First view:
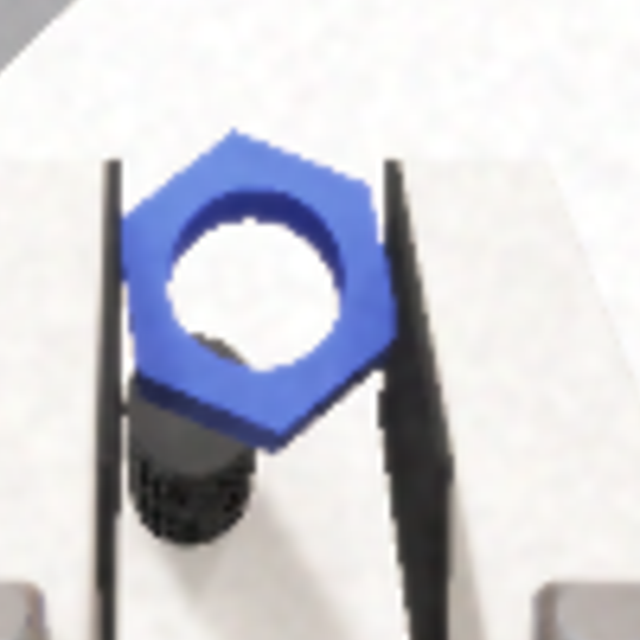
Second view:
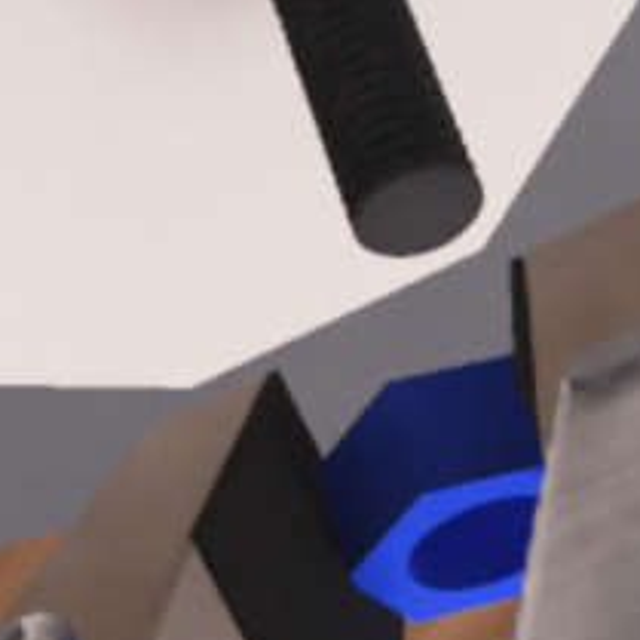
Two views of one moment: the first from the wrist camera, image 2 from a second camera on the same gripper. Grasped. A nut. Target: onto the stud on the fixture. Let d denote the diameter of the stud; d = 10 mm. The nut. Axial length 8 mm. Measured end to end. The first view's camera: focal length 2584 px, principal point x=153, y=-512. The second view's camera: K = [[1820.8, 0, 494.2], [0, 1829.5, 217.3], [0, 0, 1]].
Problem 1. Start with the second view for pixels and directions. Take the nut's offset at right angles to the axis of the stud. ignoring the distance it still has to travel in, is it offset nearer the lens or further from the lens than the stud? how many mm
further from the lens, 3.7 mm
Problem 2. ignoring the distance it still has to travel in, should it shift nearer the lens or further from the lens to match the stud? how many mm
nearer the lens, 3.7 mm
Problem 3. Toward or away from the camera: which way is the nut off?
Away from the camera
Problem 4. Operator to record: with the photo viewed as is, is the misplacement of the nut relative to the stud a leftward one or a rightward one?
Leftward
